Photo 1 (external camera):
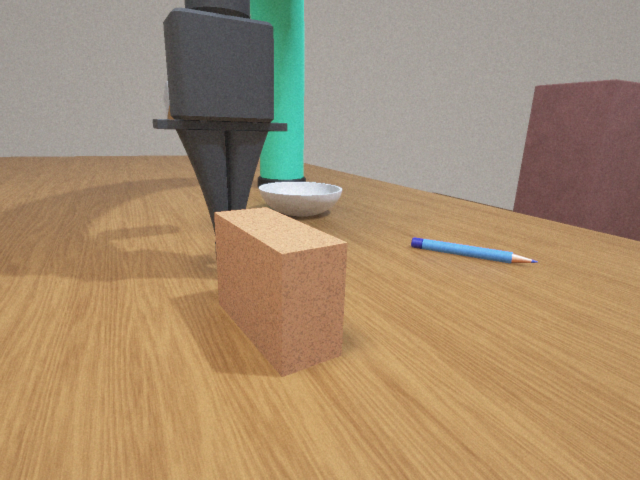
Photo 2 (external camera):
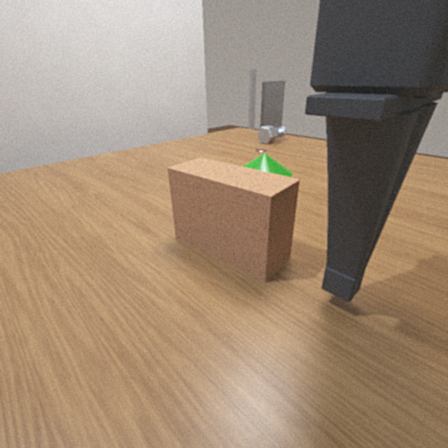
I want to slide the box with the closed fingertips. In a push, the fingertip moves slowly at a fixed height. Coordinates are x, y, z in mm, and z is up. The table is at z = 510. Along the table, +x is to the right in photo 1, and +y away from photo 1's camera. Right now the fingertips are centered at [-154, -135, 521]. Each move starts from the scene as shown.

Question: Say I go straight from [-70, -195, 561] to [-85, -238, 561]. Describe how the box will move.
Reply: It slides, and turns clockwise by about 20° (seen from above).

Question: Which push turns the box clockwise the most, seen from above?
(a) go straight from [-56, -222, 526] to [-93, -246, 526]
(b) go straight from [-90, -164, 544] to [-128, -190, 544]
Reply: (a)

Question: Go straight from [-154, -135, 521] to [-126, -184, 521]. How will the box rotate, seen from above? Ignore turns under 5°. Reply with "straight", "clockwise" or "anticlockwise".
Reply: straight
